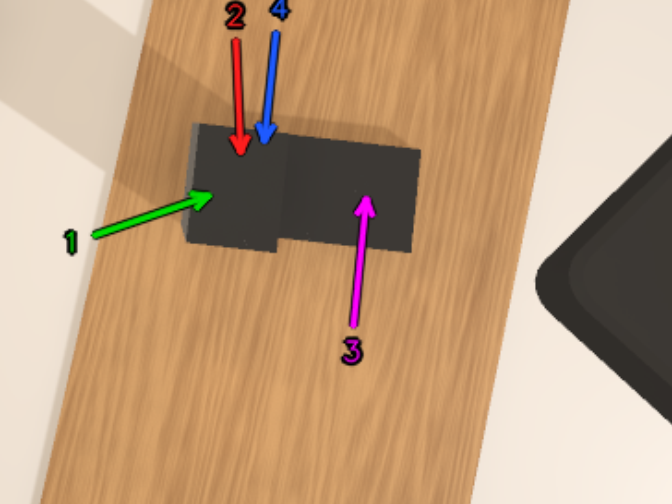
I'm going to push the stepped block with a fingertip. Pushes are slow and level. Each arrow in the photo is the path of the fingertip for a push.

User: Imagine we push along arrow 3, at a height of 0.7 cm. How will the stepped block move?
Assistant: It slides, and turns counterclockwise by about 25° (seen from above).
